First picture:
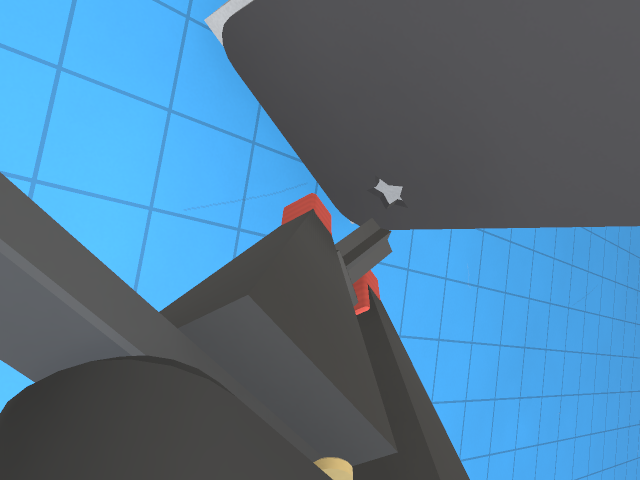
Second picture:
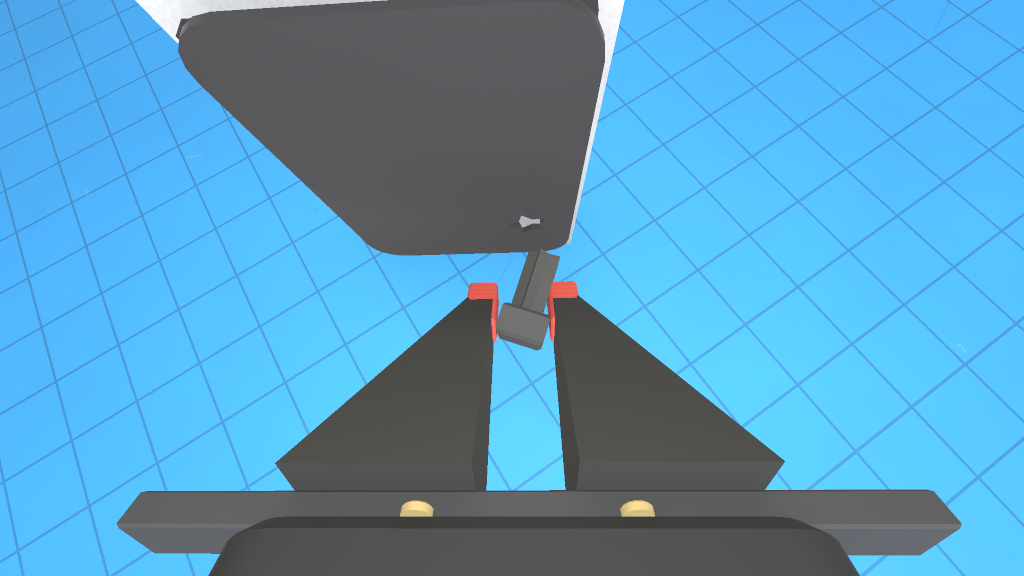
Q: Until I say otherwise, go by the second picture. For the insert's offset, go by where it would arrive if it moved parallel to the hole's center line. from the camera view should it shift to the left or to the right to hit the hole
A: to the left
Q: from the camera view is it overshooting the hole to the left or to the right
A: to the right
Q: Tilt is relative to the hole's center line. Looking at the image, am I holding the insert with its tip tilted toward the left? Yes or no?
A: No
